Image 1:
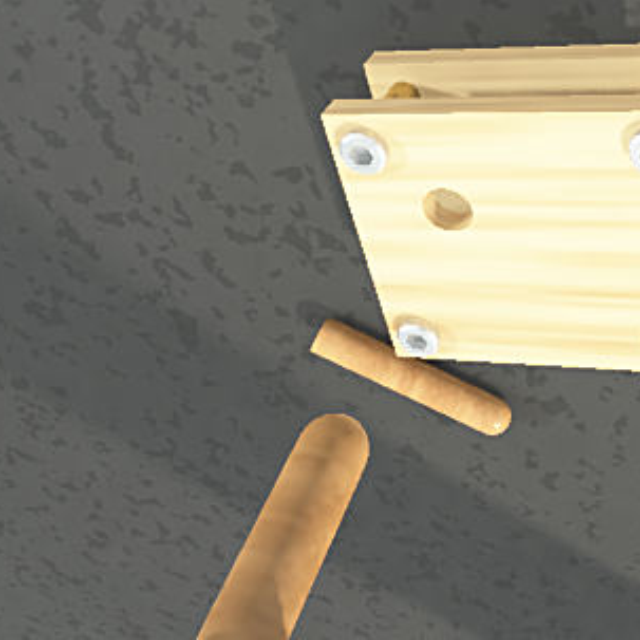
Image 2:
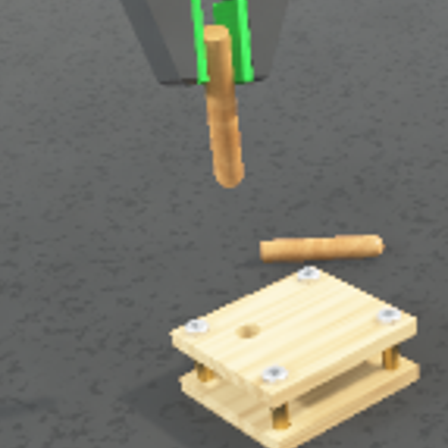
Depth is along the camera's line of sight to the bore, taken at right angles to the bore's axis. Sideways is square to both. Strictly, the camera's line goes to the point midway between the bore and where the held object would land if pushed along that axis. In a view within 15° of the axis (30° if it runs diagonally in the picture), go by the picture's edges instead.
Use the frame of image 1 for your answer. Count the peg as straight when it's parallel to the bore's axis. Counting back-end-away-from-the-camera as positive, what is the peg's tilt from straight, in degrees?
11.2 degrees

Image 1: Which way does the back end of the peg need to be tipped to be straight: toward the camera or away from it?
The back end needs to be tipped toward the camera.

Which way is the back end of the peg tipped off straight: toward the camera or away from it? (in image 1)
The back end is tipped away from the camera.

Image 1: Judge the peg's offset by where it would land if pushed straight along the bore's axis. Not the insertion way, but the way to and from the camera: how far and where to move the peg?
4.4 mm farther from the camera

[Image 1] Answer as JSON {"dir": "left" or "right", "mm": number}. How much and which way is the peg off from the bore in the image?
{"dir": "right", "mm": 1.0}

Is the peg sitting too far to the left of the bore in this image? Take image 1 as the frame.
No

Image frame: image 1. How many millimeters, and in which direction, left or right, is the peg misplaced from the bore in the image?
1.0 mm, right
